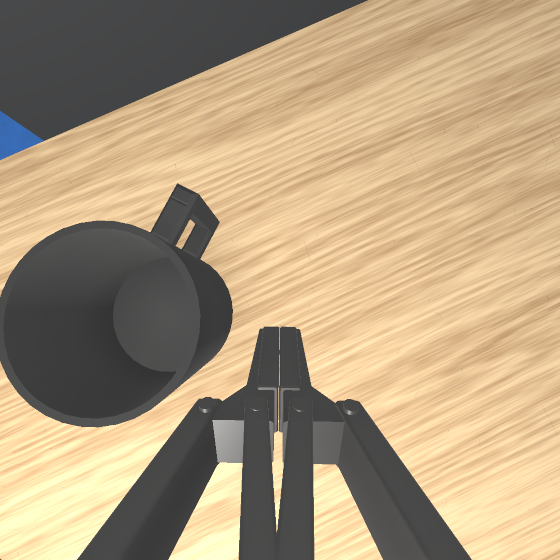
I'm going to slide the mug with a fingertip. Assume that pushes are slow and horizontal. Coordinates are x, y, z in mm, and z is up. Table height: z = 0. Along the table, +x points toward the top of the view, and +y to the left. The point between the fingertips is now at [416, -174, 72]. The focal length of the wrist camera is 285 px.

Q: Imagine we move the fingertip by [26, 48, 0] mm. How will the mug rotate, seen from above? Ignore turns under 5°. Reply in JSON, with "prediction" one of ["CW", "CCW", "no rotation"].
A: {"prediction": "CCW"}

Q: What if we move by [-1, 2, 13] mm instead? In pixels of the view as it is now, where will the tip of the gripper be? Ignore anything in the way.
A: [274, 353]

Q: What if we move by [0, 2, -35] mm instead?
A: [276, 337]

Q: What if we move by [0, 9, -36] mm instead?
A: [264, 337]
